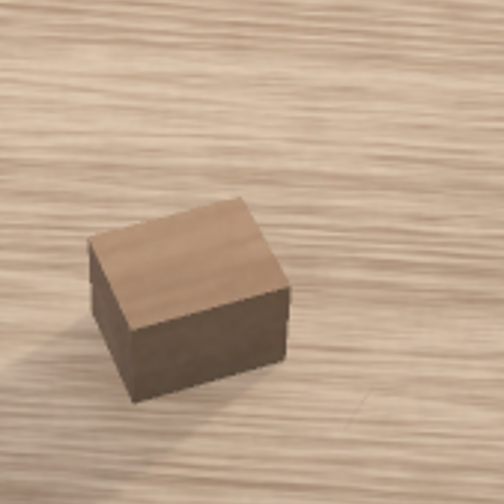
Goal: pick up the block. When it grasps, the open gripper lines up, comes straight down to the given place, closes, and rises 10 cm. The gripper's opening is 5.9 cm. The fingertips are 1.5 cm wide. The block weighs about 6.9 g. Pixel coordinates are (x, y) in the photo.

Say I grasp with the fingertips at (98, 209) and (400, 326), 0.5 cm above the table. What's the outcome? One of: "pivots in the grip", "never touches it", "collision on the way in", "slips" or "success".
slips
